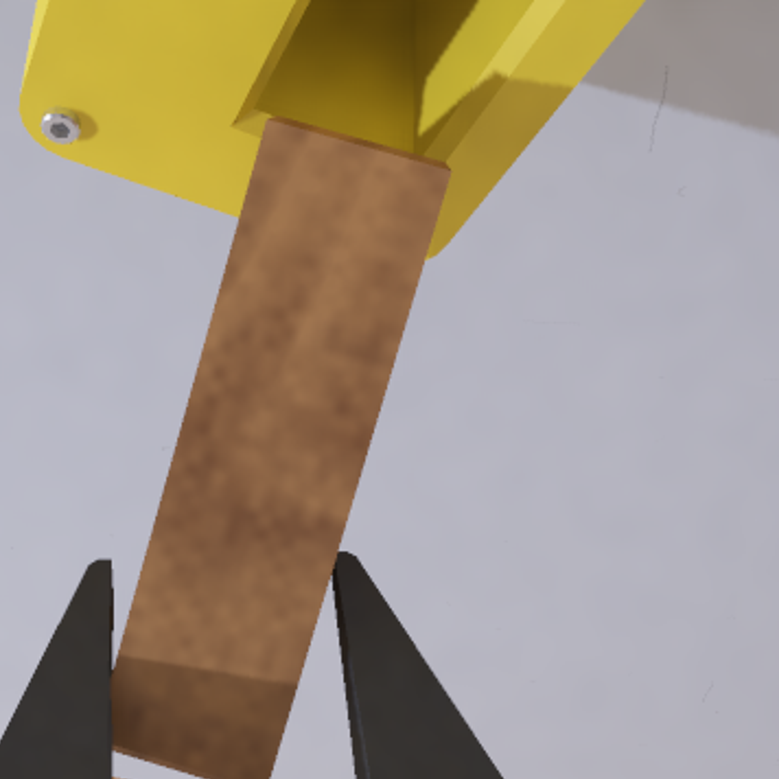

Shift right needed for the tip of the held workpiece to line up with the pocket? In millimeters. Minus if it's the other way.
2.9
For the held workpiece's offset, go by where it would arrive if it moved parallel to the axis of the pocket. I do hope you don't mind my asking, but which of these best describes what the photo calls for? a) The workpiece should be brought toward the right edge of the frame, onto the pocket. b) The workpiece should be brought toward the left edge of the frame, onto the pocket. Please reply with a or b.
a
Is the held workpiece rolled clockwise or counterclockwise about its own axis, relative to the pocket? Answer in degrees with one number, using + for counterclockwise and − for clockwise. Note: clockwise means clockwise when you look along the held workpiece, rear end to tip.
21
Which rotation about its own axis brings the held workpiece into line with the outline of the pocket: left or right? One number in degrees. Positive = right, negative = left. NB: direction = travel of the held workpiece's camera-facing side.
21
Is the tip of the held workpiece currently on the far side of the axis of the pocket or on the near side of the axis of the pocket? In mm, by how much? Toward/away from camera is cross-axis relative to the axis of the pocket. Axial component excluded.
Far side, 5.9 mm
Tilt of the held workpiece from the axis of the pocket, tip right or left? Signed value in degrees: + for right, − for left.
16
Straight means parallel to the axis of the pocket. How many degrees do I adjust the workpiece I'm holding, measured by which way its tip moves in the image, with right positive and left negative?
-16°
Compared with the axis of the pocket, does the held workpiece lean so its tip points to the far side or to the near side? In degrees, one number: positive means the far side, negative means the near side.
-30
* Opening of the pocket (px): (387, 67)
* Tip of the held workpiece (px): (360, 169)
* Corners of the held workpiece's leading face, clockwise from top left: (277, 115), (445, 162), (430, 215), (287, 175)
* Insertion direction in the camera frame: [0.06, -0.91, 0.40]
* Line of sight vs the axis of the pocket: 41°
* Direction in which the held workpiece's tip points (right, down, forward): [0.28, -0.95, -0.13]
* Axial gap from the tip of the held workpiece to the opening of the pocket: 9.3 mm
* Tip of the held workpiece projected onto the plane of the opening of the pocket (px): (361, 109)
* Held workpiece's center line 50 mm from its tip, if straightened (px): (349, 553)
